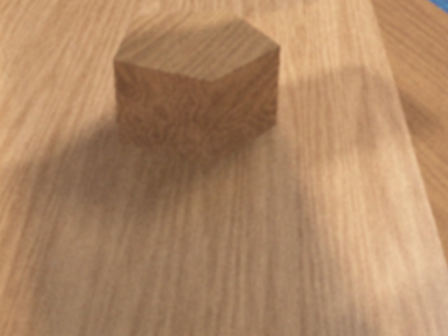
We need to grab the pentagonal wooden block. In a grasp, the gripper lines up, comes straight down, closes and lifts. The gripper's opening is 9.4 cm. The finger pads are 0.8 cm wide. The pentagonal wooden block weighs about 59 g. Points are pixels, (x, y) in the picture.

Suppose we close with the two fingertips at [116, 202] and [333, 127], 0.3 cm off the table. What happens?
It slips out as the fingers close.
